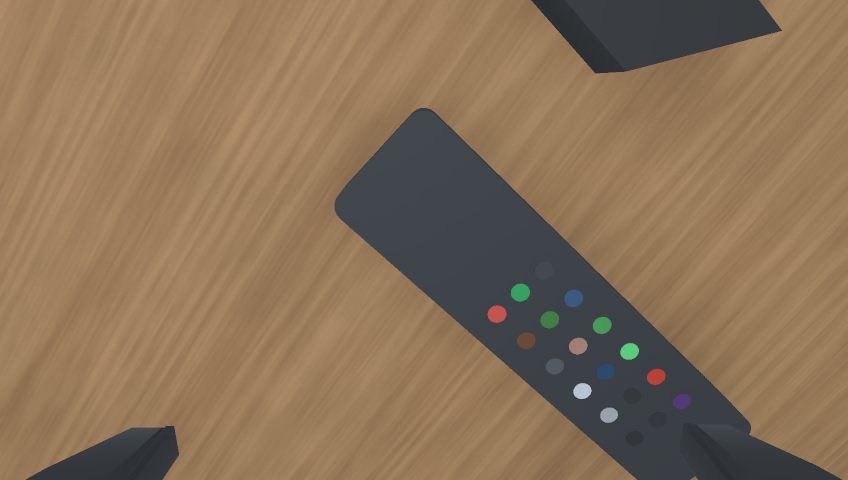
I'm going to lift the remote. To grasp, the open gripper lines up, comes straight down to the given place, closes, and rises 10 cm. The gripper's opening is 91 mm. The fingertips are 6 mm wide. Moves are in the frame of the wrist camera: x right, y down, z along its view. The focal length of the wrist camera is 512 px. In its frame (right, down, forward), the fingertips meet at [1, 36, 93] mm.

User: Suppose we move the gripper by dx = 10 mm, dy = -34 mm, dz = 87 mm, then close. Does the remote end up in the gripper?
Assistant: No.

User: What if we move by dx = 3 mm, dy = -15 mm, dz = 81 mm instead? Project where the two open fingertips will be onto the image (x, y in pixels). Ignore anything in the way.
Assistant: [299, 303] and [568, 301]
